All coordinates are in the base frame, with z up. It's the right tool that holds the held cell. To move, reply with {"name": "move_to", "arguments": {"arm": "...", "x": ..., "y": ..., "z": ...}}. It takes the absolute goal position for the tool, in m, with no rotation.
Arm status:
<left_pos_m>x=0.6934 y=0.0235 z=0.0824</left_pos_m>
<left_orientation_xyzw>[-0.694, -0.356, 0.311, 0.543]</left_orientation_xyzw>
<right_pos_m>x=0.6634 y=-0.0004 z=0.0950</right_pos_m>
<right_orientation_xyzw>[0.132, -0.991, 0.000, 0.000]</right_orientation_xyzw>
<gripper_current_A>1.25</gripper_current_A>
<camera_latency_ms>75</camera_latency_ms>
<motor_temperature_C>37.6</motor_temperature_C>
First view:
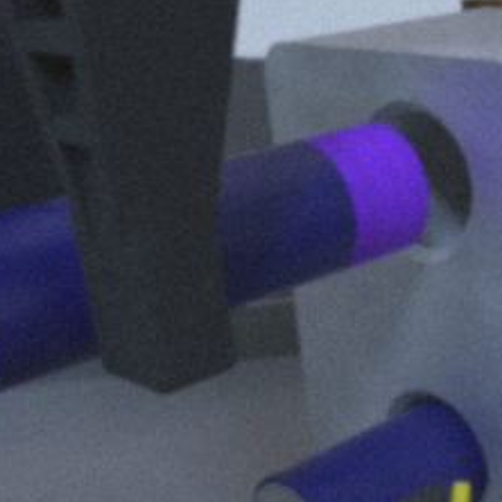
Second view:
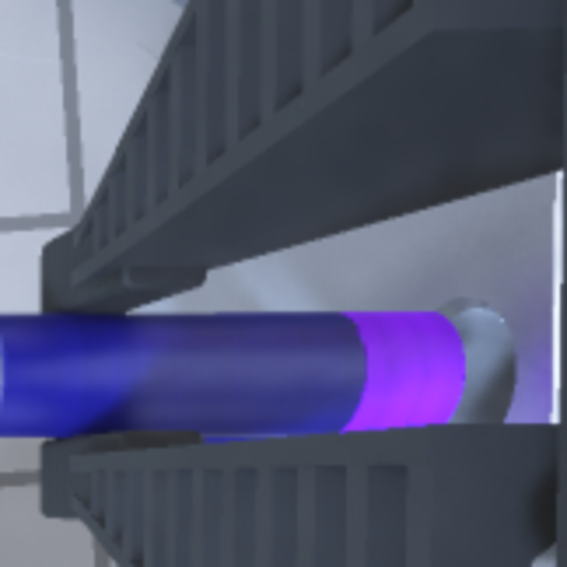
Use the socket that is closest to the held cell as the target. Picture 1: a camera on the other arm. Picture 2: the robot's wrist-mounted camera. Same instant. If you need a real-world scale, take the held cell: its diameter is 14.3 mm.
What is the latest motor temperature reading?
37.6 C

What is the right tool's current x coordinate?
0.6634 m
